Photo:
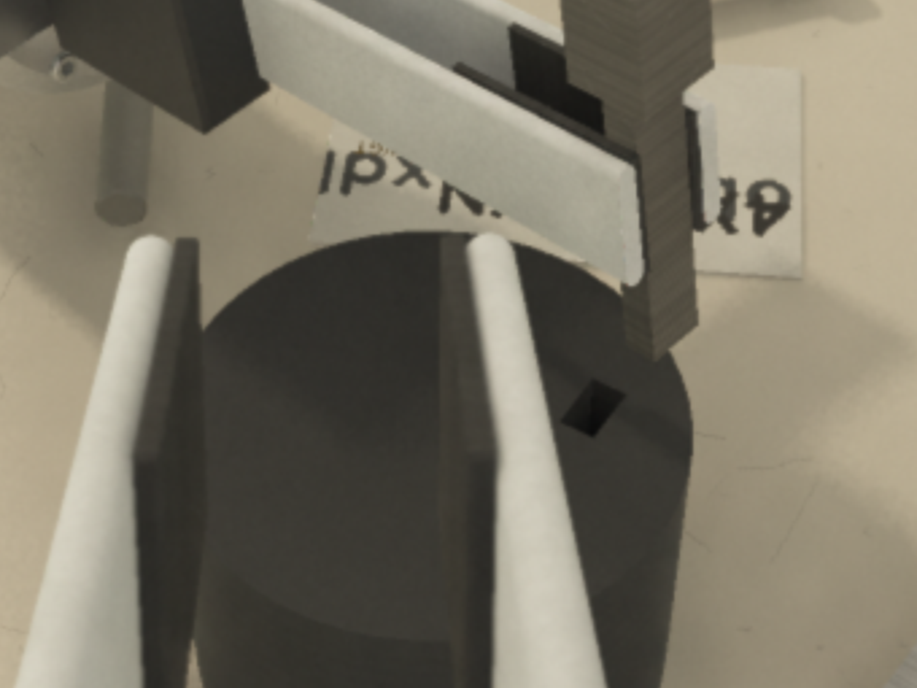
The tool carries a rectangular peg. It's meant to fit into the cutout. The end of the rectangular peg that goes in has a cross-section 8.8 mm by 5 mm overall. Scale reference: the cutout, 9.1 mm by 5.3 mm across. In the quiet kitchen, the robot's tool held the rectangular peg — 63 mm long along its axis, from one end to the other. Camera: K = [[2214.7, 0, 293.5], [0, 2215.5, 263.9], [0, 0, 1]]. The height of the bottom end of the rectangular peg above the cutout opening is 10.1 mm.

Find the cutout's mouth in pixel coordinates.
(593, 408)

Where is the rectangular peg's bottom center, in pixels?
(662, 334)

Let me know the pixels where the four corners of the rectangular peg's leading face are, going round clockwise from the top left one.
(626, 345), (670, 308), (698, 324), (654, 361)

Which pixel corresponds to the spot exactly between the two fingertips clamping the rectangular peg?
(671, 195)

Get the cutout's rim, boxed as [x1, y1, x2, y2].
[558, 378, 626, 438]

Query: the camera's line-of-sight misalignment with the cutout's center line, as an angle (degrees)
40 deg

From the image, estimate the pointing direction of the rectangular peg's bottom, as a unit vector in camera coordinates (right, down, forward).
[0.17, 0.73, 0.66]

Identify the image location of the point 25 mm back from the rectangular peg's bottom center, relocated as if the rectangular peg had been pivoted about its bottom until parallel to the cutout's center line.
(676, 203)

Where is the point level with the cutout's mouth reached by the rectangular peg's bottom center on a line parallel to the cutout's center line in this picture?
(657, 383)

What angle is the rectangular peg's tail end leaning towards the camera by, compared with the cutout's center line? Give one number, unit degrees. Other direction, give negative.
-3

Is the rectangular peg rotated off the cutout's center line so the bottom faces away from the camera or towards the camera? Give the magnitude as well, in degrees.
Towards, 3 deg

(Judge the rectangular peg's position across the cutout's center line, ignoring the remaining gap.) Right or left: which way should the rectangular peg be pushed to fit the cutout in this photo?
It should be pushed to the left.

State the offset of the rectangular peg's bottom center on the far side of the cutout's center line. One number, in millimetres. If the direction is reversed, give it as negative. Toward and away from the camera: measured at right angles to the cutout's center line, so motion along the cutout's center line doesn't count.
5.4

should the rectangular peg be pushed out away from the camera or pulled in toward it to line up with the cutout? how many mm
pulled in toward the camera, 5.4 mm

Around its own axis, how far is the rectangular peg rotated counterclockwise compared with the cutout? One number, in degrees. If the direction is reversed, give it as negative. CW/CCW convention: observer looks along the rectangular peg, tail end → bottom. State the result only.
-13

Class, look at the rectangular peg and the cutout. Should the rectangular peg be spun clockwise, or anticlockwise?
anticlockwise

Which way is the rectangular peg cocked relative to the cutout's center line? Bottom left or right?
Right

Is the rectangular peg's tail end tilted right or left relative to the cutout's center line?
Left

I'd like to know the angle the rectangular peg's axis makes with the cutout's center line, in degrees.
8 deg
